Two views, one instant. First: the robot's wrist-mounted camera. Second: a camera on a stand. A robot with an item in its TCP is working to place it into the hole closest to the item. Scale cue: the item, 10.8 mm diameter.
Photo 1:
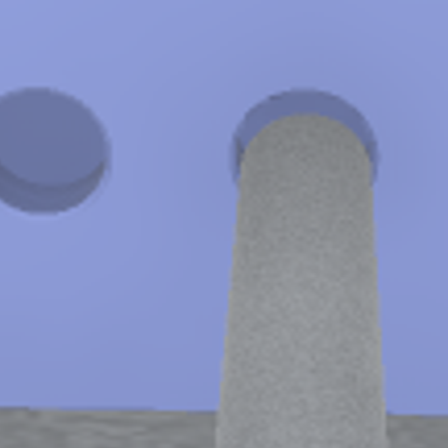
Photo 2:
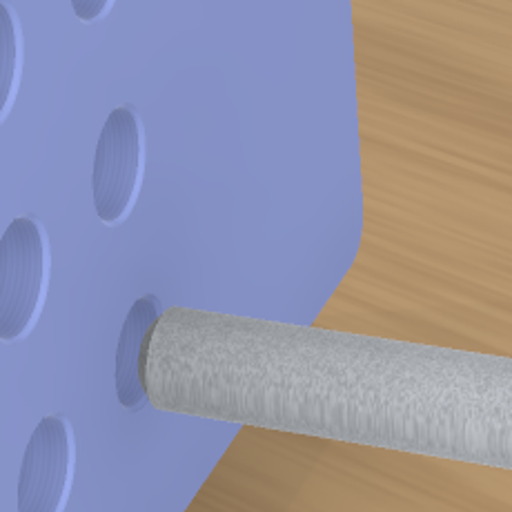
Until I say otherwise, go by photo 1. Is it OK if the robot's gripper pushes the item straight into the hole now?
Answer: Yes. It's lined up and straight, so push it straight in.
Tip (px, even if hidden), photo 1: (305, 166)
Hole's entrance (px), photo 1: (304, 158)
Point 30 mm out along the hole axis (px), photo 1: (301, 328)
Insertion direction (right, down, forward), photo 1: [0.03, -0.53, 0.85]
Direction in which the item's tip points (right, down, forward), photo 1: [0.03, -0.53, 0.85]
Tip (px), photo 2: (153, 355)
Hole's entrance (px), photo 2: (140, 353)
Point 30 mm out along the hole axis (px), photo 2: (416, 397)
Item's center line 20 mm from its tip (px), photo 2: (335, 385)
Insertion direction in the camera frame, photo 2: [-0.93, -0.13, 0.34]
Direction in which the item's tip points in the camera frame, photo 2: [-0.93, -0.13, 0.34]
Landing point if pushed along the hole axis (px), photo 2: (141, 353)
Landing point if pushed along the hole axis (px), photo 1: (305, 160)
